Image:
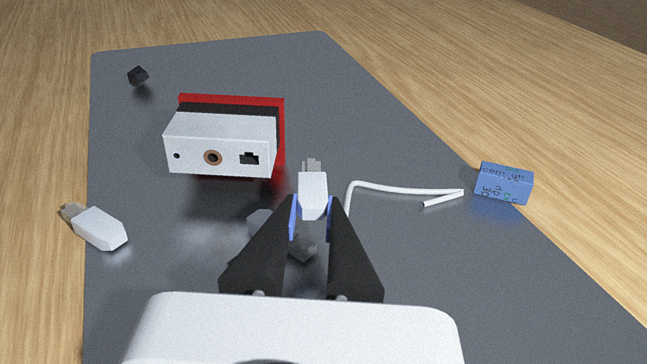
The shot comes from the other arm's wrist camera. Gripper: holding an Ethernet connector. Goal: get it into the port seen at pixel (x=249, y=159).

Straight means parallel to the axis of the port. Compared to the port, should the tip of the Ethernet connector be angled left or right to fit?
Right.
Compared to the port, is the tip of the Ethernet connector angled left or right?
Left.
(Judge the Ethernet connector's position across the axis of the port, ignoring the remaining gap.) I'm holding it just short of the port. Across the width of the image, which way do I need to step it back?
To the left.
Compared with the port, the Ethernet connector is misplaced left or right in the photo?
Right
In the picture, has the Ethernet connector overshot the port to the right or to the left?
It has overshot to the right.
